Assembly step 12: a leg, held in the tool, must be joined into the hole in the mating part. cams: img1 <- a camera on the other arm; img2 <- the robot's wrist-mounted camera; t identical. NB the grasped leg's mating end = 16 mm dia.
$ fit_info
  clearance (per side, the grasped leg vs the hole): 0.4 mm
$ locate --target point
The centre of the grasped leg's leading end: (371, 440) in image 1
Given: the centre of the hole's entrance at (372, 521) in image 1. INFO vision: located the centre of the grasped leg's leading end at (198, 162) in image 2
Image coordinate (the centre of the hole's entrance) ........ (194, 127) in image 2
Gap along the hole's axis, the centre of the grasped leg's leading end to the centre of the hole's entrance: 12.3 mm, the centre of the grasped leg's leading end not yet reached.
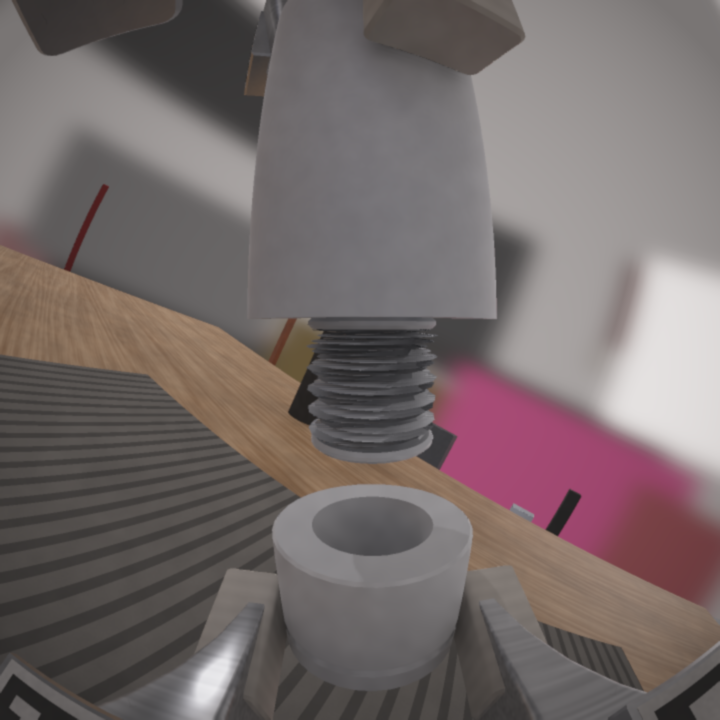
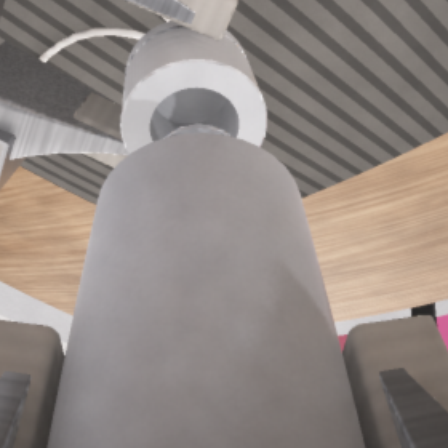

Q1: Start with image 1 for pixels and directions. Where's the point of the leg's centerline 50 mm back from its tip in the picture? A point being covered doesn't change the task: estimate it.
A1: (369, 81)

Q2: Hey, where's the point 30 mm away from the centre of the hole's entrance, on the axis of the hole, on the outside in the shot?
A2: (374, 301)

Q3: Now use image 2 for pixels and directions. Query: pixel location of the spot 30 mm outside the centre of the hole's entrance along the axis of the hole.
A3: (210, 234)

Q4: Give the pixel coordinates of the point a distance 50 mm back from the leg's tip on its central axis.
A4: (204, 431)

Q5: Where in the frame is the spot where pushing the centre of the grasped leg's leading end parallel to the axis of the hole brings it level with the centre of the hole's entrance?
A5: (192, 125)

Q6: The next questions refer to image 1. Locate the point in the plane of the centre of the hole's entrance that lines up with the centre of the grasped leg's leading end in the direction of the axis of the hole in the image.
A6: (370, 523)

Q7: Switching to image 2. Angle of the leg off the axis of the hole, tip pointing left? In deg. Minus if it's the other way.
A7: -3.5

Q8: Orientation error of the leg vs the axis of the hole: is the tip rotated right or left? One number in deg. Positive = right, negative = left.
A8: +3.5

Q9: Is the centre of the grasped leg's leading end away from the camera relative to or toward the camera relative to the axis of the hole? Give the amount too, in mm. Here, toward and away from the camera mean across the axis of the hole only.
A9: toward, 0.5 mm

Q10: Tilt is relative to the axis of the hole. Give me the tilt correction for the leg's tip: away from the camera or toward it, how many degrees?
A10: Toward the camera, 2.2°

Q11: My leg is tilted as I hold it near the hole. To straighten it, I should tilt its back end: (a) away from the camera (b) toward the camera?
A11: a

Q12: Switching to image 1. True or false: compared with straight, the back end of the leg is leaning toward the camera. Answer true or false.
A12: true

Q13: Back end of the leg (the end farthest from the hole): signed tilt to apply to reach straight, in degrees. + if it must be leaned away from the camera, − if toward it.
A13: 4.2°
